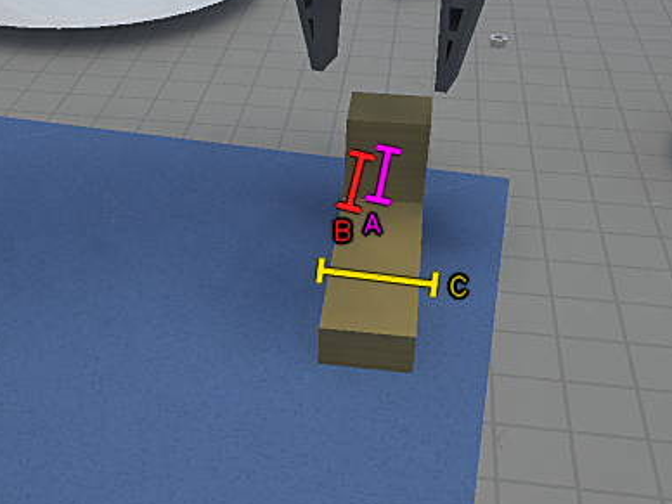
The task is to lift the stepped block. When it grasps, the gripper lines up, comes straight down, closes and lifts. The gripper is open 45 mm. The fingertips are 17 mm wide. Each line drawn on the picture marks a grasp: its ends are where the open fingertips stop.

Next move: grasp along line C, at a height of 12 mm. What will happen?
It's held firmly, and lifts cleanly.
